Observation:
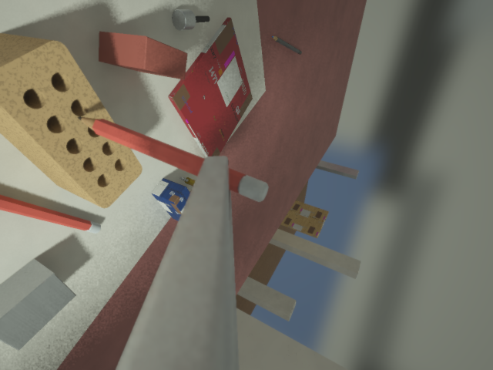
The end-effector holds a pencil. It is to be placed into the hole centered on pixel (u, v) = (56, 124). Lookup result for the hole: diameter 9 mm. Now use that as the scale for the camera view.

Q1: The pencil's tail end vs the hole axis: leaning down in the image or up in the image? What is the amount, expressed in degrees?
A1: Down, 3°
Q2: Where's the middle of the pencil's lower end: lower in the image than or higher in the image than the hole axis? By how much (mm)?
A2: Higher, 6.9 mm
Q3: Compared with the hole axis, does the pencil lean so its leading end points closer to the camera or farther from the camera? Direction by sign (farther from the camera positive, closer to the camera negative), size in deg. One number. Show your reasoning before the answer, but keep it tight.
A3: If it were straight, the pencil would be seen about 33° from end-on
It's seen about 39° from end-on
Its tail end leans 39 - 33 = 6° farther from the camera, so its leading end points closer to the camera
So: -6
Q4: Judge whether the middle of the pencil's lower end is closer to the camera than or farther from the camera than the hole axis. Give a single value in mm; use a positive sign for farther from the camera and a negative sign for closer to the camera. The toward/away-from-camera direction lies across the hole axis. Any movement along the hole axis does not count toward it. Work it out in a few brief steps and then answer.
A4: Leading end at [78, 117], hole at [56, 124]
Gap along the axis ≈ 2.0 mm
Pushed straight in, it lands at [75, 116]
Its miss has a component of 15.9 px farther from the camera
Scale that way ≈ 2.06 px/mm
Offset = 15.9 / 2.06 = 7.7 mm
So: 7.7
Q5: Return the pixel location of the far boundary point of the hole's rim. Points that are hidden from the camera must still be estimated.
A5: [65, 127]
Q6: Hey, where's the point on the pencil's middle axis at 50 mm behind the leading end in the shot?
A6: [153, 148]
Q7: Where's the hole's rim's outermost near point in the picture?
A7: [47, 121]
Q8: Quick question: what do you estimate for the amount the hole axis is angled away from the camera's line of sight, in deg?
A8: 30°
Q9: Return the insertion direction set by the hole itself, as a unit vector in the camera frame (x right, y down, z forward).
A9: [-0.87, -0.30, 0.39]
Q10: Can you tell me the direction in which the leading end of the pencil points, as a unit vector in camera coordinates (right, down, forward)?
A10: [-0.89, -0.36, 0.29]
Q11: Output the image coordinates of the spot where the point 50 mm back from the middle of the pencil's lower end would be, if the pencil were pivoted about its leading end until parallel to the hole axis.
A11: [147, 139]
